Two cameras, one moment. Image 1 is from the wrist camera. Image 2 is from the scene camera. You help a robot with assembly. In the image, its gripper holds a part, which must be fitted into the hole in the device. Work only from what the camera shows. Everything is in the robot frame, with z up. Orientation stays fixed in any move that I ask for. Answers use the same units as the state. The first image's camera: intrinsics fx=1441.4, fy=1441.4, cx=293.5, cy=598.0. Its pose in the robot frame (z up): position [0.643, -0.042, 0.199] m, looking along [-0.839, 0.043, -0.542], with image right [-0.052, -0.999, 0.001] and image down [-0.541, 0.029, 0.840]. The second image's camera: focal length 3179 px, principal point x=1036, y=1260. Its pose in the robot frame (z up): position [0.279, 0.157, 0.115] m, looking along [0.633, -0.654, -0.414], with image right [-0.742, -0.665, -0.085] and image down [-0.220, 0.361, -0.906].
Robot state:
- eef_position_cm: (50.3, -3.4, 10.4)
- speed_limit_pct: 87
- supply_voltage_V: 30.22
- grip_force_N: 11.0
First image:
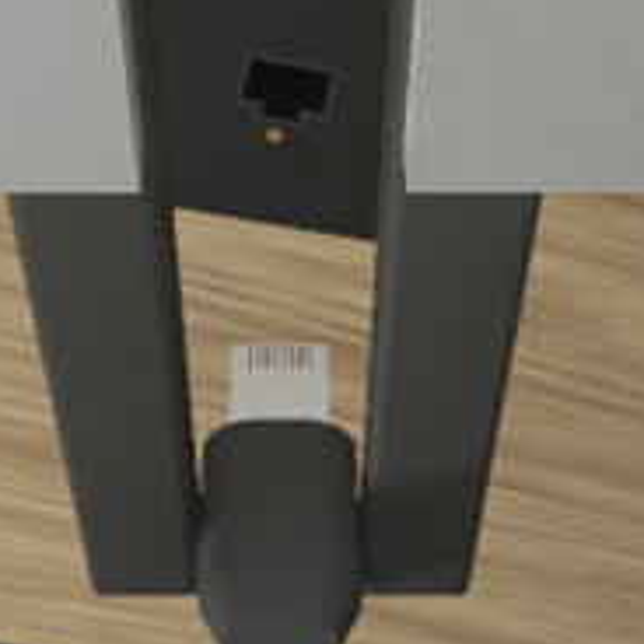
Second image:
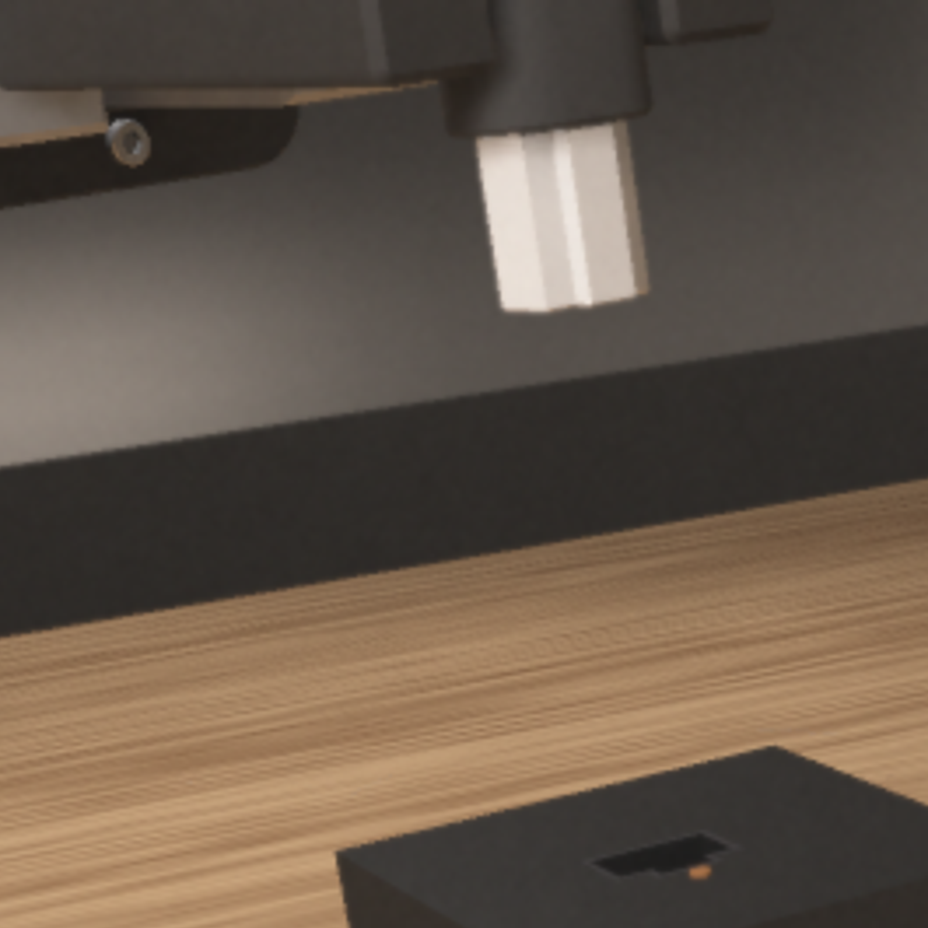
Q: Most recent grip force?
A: 11.0 N
